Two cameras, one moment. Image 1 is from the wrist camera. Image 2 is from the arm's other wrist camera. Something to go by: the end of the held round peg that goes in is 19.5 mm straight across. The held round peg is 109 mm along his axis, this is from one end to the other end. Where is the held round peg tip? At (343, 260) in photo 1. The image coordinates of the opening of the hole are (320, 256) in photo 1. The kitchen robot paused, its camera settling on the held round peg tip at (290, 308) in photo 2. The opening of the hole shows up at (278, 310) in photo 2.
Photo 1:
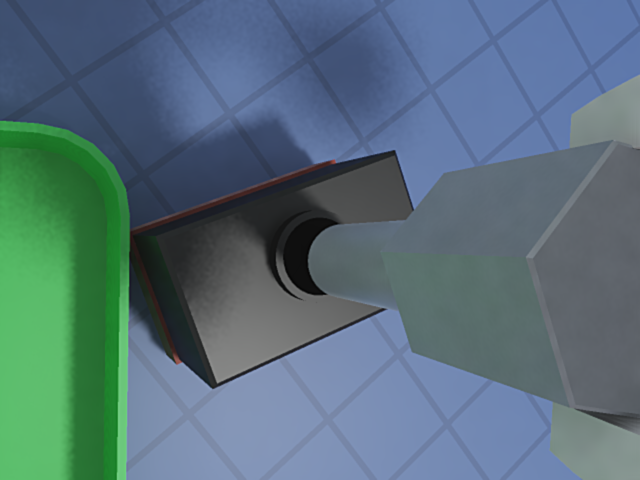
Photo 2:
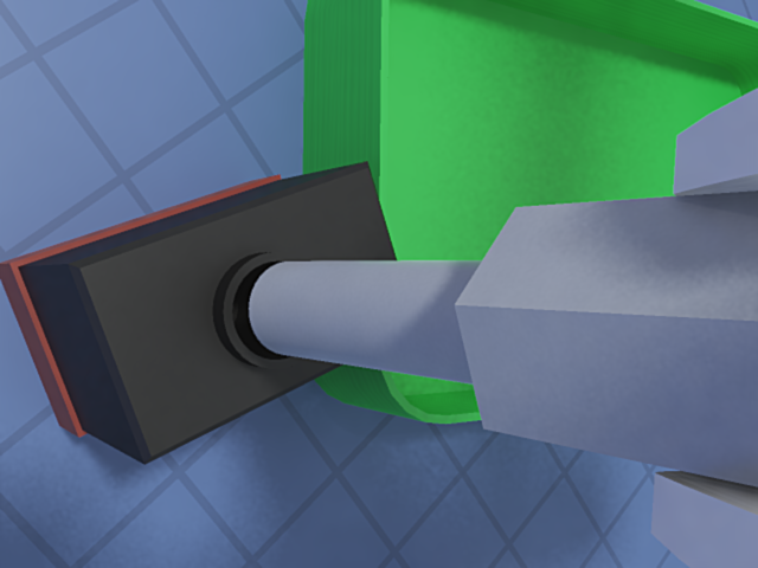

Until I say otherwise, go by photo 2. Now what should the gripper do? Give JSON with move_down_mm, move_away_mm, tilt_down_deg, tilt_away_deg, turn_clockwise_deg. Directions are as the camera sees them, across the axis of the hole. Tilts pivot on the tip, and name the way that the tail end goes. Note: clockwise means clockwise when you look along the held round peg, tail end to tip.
{"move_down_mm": 0.7, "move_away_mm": 2.6, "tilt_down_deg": 0, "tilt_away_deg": -4, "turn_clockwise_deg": 0}
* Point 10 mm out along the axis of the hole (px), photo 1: (334, 257)
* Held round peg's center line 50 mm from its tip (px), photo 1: (429, 267)
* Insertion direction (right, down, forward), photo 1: [-0.38, -0.01, 0.92]
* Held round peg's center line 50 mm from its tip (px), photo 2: (458, 320)
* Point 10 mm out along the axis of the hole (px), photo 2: (300, 312)
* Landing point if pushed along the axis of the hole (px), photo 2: (267, 306)
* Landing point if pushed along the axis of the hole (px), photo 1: (328, 259)
